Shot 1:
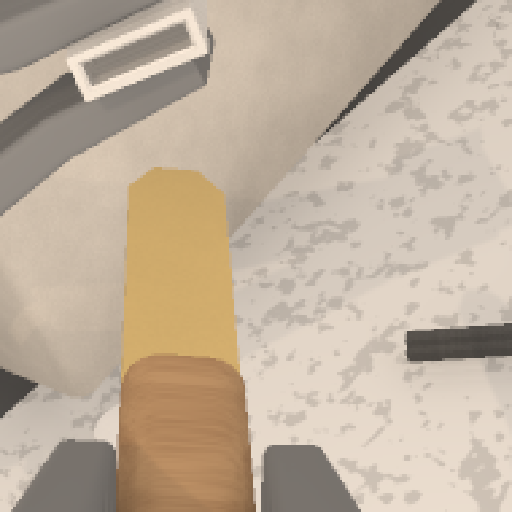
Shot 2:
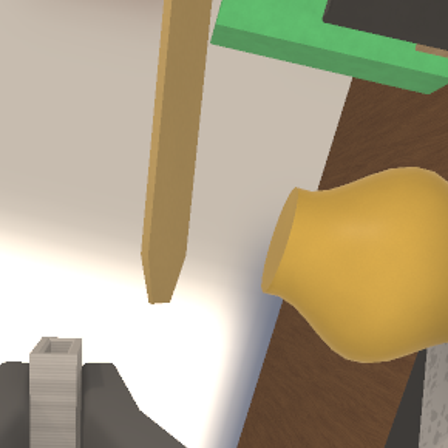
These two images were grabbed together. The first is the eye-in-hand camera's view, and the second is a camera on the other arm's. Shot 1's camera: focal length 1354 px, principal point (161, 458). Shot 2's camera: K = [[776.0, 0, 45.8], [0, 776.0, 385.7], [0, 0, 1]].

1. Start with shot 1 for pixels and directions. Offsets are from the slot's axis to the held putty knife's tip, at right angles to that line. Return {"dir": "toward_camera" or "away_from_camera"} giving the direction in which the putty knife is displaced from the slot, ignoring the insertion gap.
{"dir": "away_from_camera"}
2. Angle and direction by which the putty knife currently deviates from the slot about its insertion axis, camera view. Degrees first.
28.2° clockwise
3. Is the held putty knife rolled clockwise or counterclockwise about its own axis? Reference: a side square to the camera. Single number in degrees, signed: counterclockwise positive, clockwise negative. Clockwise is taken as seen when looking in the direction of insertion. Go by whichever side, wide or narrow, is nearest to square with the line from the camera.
-7.2
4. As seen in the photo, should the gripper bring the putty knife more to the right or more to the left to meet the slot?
It should bring it more to the left.
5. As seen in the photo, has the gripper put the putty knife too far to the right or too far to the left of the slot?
It has put it too far to the right.
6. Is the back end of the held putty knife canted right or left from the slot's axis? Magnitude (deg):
Right, 1.3 degrees
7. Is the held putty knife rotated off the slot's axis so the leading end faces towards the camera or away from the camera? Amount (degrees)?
Towards, 3.0 degrees
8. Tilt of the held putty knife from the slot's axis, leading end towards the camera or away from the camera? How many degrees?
Towards, 3.0 degrees
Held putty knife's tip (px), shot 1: (175, 170)
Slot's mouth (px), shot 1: (137, 55)
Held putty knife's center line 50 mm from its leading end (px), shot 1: (179, 342)
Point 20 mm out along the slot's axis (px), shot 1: (132, 100)
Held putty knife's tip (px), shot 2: (159, 303)
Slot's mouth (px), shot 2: (58, 345)
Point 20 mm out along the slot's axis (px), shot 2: (59, 227)
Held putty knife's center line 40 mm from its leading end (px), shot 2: (184, 51)
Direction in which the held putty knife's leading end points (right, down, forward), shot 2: [-0.07, 0.98, 0.20]
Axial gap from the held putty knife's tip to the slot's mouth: 8 mm
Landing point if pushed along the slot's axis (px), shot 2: (158, 347)
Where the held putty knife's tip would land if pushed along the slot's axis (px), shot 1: (176, 152)
